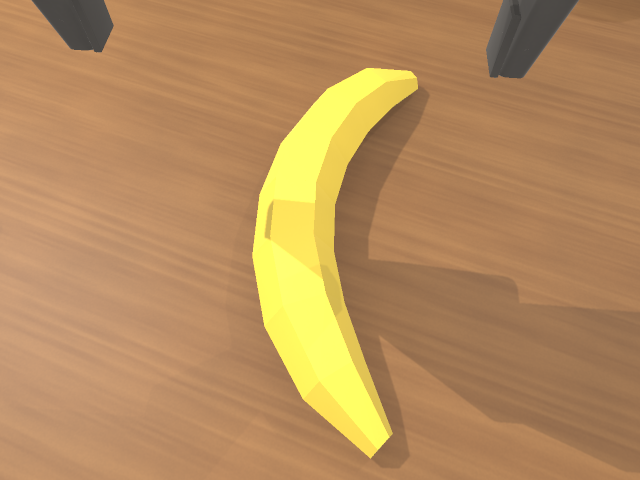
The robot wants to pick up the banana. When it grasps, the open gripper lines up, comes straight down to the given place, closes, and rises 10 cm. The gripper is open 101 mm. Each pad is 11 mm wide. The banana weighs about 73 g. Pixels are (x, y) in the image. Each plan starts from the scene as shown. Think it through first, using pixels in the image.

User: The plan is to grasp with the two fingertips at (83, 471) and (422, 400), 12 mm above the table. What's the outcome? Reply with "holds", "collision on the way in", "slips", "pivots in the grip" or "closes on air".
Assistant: Way in: clear.
The fingers overlap it by 5 mm from their tips.
They meet a corner or a slope.
That's too steep for friction to hold.
Answer: slips

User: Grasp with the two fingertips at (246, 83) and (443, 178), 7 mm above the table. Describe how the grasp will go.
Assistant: Way in: clear.
The fingers overlap it by 17 mm from their tips.
Width at the pads: 28 mm
Once gripped, the pads press on it head-on.
Weight: about 73 g
Center of mass: (322, 204), 45 mm horizontally from the middle of where it's gripped
The pads can hold that.
Answer: It's held firmly, and lifts cleanly.

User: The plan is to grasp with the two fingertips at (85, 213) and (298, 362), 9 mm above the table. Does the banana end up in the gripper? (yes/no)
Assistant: Way in: a finger hits the banana at (308, 336).
Answer: no

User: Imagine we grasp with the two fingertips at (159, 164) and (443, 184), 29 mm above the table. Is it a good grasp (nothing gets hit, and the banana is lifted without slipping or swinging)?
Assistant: Way in: clear.
Between the pads: nothing. They close 3 mm short of it.
Answer: No
